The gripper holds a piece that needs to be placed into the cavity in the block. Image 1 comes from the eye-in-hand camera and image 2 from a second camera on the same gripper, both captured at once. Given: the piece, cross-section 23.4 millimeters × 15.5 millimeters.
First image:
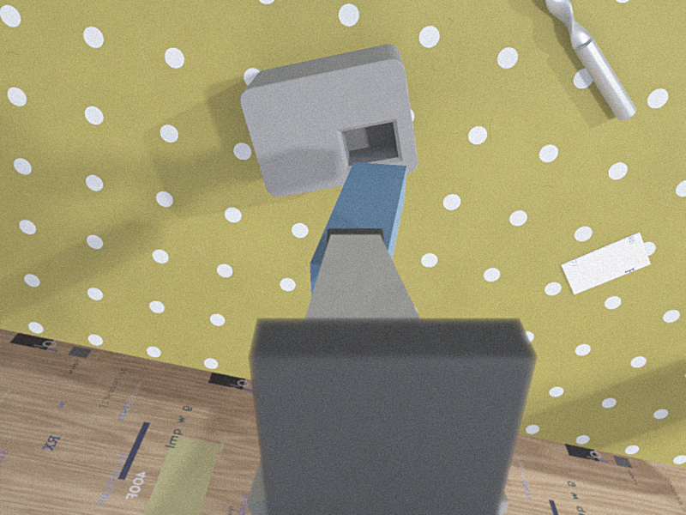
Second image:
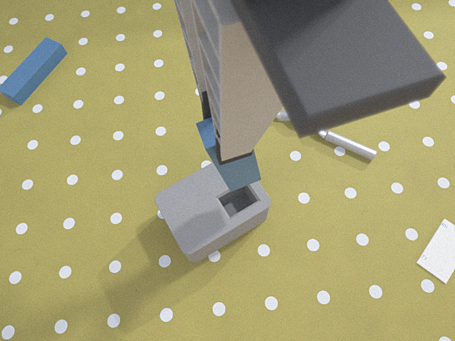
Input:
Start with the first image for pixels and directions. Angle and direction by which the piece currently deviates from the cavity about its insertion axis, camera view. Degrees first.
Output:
12° clockwise
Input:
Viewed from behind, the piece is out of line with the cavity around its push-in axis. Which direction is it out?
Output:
Clockwise
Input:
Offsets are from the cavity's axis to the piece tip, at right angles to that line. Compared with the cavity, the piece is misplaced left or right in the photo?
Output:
Right
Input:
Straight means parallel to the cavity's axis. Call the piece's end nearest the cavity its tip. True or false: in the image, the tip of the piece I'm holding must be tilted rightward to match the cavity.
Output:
False
